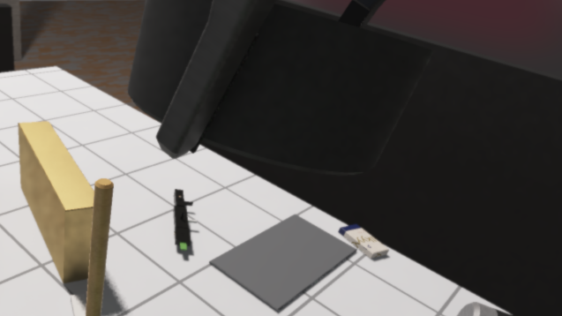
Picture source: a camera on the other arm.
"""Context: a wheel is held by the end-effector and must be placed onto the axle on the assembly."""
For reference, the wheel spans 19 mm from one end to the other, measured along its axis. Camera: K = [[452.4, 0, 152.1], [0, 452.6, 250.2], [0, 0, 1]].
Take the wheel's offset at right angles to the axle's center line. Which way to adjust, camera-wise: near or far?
Far.
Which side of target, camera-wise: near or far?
Near.
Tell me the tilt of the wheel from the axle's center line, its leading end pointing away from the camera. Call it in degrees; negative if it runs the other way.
-8
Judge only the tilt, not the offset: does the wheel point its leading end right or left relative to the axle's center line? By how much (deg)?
5° left
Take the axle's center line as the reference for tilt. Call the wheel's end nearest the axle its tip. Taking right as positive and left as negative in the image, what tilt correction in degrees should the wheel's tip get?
5°
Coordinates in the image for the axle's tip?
(104, 181)
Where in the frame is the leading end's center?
(248, 124)
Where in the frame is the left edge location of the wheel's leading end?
(127, 91)
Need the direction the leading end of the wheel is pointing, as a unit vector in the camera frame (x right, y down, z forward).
[-0.24, 0.84, 0.49]
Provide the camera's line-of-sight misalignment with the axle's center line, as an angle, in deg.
60
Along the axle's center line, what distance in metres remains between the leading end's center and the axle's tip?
0.025 m
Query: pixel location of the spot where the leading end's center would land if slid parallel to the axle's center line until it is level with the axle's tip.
(217, 233)
